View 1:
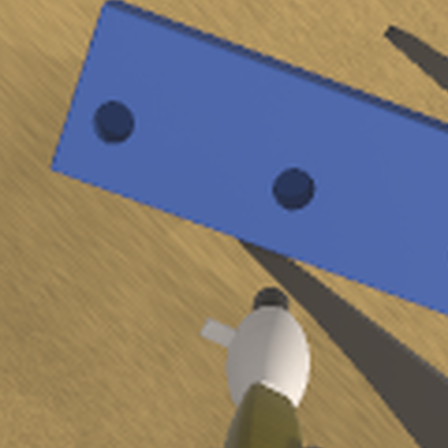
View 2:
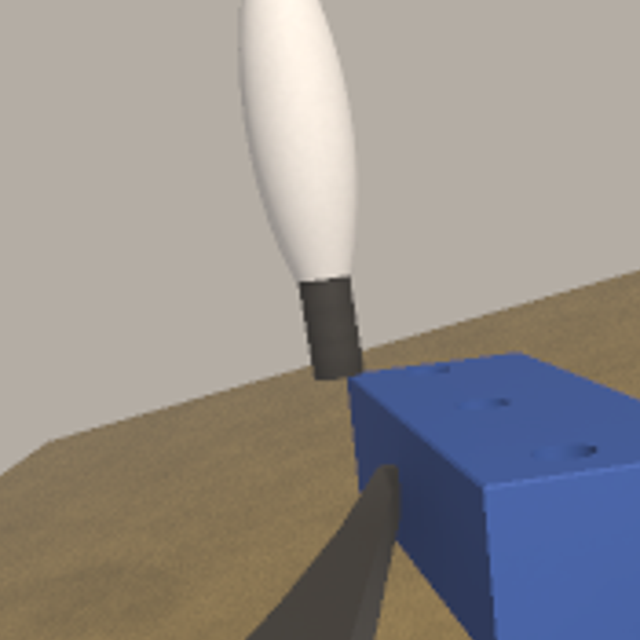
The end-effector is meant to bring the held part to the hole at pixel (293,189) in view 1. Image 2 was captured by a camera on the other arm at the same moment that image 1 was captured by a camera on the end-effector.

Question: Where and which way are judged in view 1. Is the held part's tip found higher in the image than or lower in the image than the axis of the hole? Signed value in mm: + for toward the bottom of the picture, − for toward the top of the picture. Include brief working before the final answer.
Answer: Tip at x=271, y=304, hole at x=293, y=189
Gap along the axis ≈ 5.3 mm
Pushed straight in, it lands at x=270, y=294
Its miss has a component of 105.1 px toward the bottom of the picture
Scale that way ≈ 6.9 px/mm
Offset = 105.1 / 6.9 = 15.2 mm
So: 15.2
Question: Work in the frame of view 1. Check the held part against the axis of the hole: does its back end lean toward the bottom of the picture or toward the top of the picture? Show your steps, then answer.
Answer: Tip at x=271, y=304
50 mm back along its center line: x=263, y=442
If it were straight, that would be at x=282, y=428
The difference has a component of 14.9 px toward the bottom of the picture
At about 8.65 px/mm, that's 14.9 / 8.65 = 1.7 mm
Its back end leans asin(1.7 / 50) = 2° that way, so its tip points toward the top of the picture
So: down
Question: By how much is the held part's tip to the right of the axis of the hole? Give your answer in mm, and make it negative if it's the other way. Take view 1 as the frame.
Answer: -2.5
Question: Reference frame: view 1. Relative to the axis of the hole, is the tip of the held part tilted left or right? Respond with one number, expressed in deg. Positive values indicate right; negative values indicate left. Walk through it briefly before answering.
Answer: Tip at x=271, y=304
50 mm back along its center line: x=263, y=442
If it were straight, that would be at x=282, y=428
The difference has a component of 18.9 px left
At about 9.31 px/mm, that's 18.9 / 9.31 = 2.0 mm
Its back end leans asin(2.0 / 50) = 2° that way, so its tip points right
So: 2
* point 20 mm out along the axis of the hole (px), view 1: x=299, y=219
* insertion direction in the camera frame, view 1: [0.09, -0.40, 0.91]
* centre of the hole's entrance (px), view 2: x=482, y=404
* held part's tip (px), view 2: x=339, y=375
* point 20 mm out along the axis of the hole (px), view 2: x=465, y=212
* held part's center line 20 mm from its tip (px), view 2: x=306, y=174
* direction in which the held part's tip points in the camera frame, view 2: [0.15, 0.96, 0.22]
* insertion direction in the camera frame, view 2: [0.09, 0.97, 0.24]
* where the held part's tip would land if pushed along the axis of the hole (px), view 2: x=345, y=427
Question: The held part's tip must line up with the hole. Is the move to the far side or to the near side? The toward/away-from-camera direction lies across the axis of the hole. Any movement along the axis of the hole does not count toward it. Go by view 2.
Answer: far side
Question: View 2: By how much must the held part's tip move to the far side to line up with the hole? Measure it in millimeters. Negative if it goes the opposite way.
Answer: 5.5
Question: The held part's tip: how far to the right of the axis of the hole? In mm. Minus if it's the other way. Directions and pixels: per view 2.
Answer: -14.4
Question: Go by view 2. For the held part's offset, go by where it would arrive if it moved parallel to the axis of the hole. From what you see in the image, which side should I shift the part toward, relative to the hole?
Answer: The right
